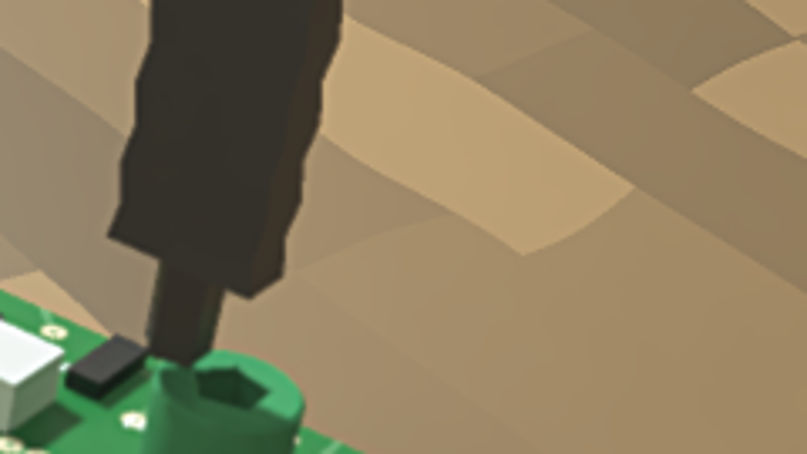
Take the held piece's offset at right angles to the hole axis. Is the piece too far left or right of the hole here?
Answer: left
